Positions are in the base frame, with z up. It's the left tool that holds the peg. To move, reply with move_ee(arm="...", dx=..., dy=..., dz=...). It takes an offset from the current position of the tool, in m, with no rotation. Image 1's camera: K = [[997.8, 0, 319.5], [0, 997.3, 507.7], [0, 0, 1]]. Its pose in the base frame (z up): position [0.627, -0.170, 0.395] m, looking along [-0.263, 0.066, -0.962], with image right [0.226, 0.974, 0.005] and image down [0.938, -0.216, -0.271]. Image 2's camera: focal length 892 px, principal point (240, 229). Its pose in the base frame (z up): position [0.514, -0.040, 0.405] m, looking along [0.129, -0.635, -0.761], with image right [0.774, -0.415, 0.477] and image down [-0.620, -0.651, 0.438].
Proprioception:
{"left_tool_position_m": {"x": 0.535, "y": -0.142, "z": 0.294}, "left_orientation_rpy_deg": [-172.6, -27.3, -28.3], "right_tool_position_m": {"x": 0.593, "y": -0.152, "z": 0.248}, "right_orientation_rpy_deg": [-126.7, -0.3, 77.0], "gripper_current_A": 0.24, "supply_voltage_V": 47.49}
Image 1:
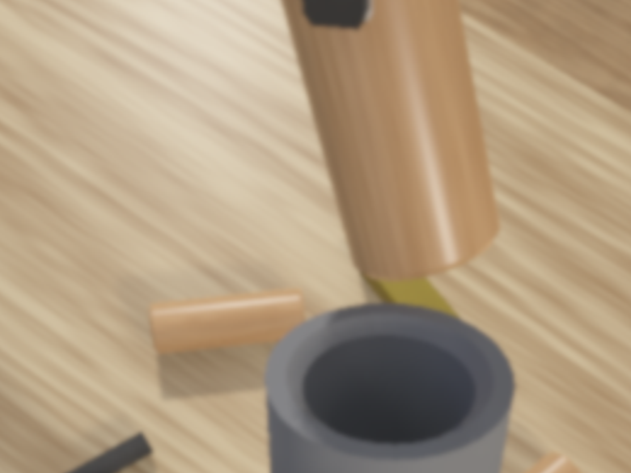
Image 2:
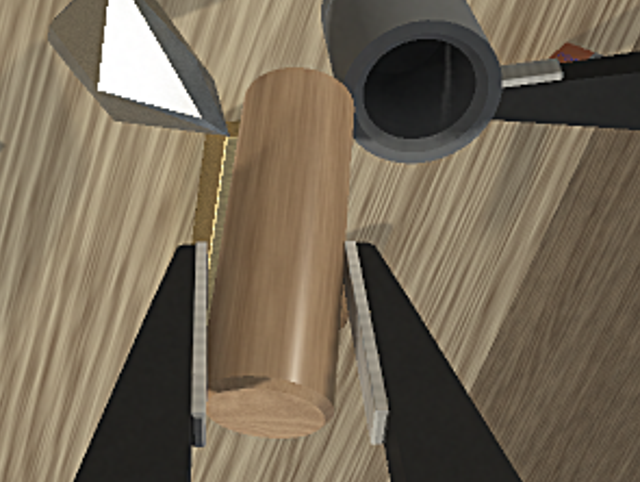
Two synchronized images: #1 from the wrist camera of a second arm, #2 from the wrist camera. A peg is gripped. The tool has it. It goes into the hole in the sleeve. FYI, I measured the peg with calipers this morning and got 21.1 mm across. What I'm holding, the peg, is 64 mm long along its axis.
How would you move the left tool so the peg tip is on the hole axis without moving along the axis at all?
move_ee(arm="left", dx=0.019, dy=-0.011, dz=0.011)

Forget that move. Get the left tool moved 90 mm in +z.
move_ee(arm="left", dx=0.000, dy=0.000, dz=0.090)
